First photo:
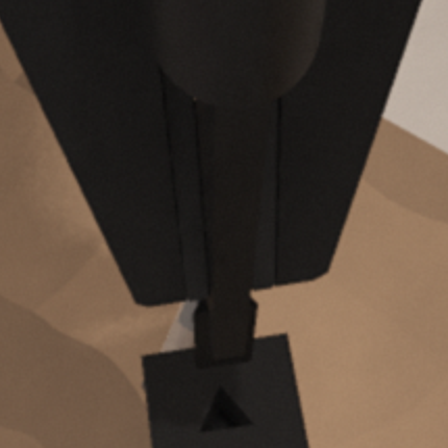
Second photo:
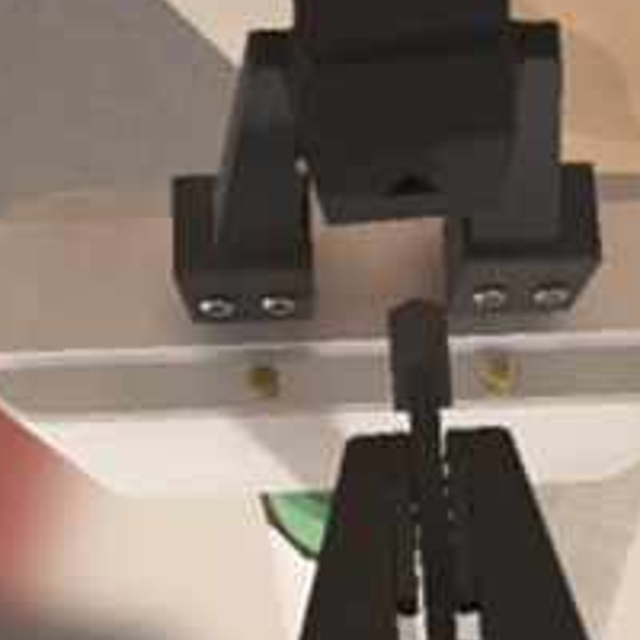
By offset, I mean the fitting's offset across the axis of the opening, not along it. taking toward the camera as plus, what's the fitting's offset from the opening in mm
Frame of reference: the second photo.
+1.5 mm
